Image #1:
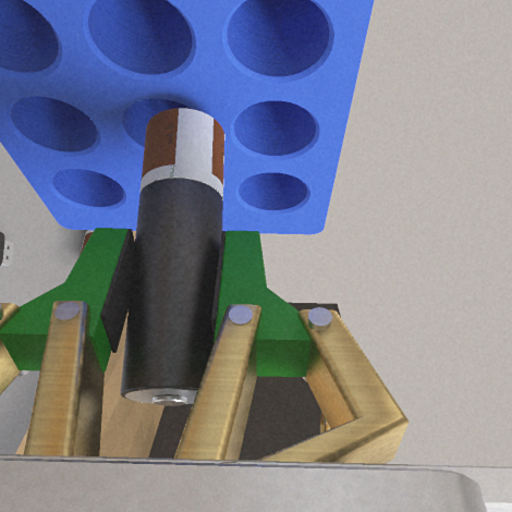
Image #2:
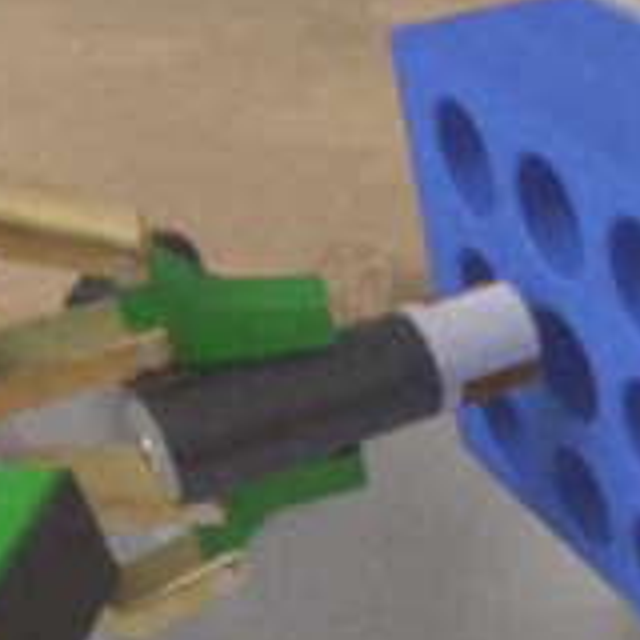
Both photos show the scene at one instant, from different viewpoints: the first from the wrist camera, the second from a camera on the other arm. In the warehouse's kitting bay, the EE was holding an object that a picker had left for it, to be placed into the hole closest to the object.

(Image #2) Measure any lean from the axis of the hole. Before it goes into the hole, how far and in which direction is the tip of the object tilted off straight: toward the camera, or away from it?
2° away from the camera

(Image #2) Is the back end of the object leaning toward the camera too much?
Yes

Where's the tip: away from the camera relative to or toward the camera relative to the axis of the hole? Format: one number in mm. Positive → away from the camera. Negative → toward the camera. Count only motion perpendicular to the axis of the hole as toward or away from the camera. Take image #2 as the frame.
1

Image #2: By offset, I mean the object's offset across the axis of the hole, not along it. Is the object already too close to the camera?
No
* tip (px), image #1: x=185, y=133
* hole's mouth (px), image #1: x=164, y=131
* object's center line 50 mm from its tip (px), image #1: x=175, y=309
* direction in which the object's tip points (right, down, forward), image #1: [-0.01, -0.92, 0.40]
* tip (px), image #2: x=512, y=331
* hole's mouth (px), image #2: x=563, y=368
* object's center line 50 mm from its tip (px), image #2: x=266, y=412
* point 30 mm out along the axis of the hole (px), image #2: x=425, y=419
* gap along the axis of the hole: 7 mm
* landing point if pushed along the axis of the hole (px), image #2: x=541, y=320
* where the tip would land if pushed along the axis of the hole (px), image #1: x=187, y=115

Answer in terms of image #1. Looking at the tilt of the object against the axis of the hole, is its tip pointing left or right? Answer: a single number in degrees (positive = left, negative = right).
2
